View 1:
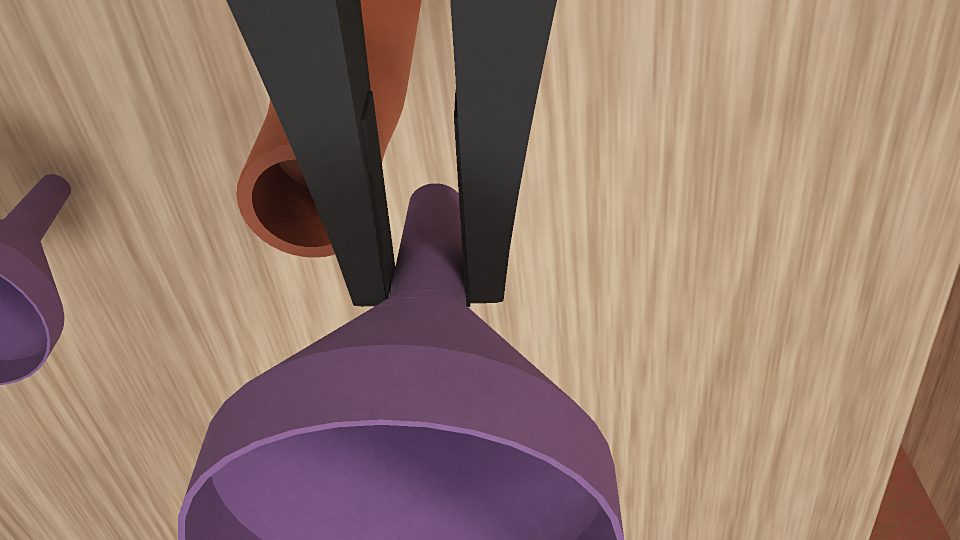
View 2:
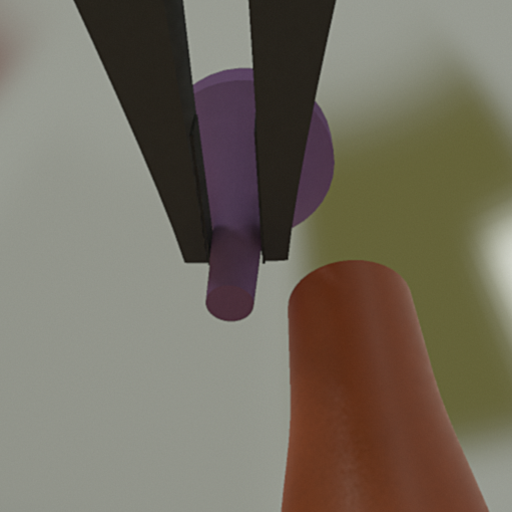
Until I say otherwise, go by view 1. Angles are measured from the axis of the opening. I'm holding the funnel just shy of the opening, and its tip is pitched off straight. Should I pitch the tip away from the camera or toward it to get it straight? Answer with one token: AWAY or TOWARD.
AWAY
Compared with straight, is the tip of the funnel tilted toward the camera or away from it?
The tip is tilted 3° toward the camera.
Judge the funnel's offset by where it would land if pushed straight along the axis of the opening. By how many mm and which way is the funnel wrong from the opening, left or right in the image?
23 mm right
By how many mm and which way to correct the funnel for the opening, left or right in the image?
23 mm left
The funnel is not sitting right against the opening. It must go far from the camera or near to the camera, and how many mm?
Far from the camera, by 7 mm.
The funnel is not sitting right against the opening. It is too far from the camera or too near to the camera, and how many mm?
Too near to the camera, by 7 mm.
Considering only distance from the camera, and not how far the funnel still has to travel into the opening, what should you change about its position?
Move it farther from the camera
